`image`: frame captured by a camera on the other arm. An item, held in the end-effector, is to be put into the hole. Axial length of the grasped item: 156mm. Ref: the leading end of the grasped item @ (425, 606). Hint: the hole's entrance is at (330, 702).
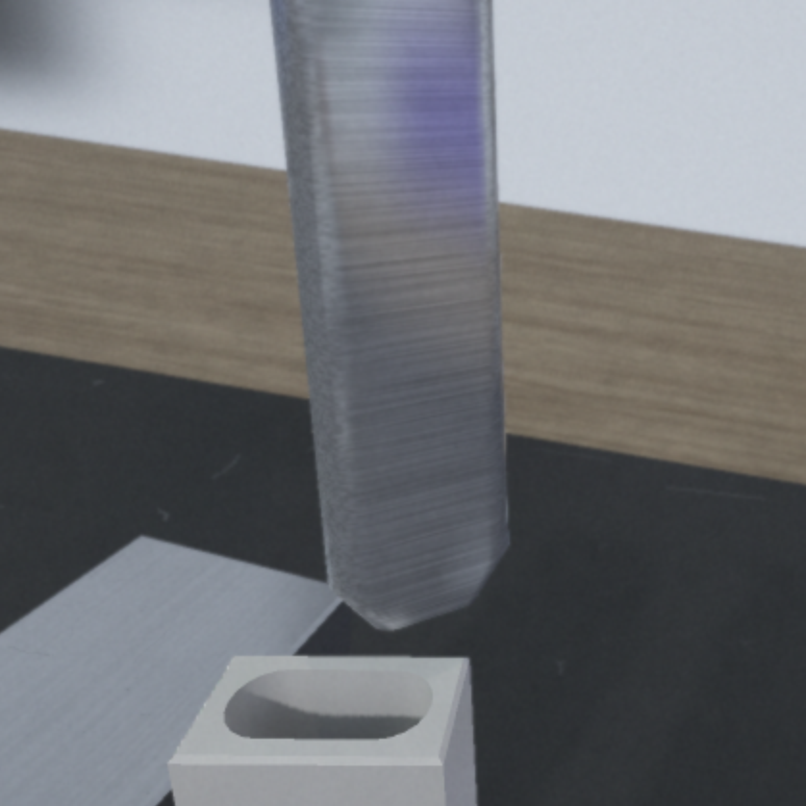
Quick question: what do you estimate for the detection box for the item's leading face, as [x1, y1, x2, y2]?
[370, 585, 476, 630]

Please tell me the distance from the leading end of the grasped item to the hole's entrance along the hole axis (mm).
7.5

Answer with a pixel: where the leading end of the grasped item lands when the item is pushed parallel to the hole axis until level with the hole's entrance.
(430, 687)

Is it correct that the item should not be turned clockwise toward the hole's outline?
No

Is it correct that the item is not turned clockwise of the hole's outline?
Yes
